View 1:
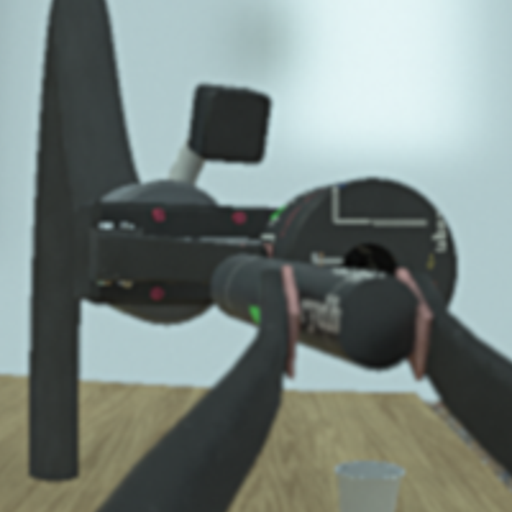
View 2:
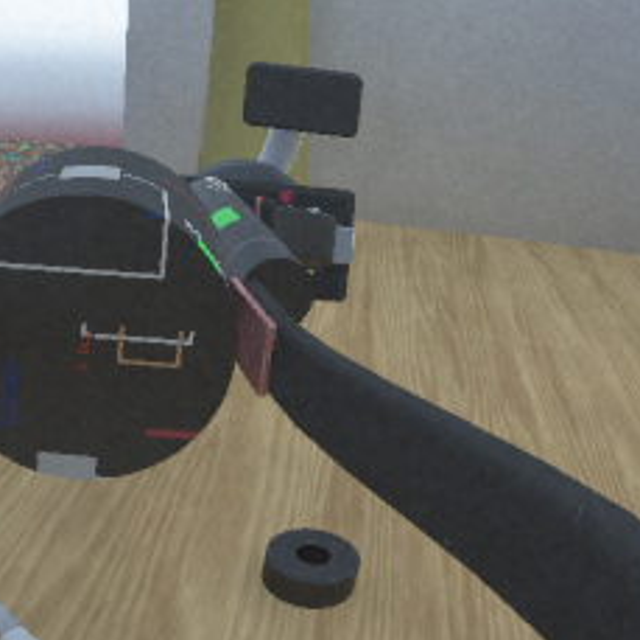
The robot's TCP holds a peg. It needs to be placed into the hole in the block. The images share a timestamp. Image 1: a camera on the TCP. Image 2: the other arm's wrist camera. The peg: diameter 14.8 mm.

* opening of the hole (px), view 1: (369, 274)
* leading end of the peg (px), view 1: (242, 287)
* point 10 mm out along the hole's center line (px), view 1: (382, 276)
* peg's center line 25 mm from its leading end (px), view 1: (280, 297)
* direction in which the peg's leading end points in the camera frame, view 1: [-0.29, 0.04, 0.96]
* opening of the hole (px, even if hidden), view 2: (107, 275)
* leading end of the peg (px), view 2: (276, 296)
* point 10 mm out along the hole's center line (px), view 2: (109, 258)
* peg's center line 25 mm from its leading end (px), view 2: (246, 256)
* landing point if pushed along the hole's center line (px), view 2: (279, 304)
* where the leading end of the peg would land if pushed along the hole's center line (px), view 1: (239, 286)
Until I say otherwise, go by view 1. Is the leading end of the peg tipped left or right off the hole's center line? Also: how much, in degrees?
8° left
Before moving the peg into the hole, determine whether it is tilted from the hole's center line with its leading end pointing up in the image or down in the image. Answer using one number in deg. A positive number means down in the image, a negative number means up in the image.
-1
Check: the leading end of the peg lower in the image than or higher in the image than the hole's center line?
lower
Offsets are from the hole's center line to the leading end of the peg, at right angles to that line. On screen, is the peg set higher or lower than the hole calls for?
lower
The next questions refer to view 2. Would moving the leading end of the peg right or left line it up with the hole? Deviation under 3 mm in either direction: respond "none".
left
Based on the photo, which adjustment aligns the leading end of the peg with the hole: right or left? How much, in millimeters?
30.3 mm left
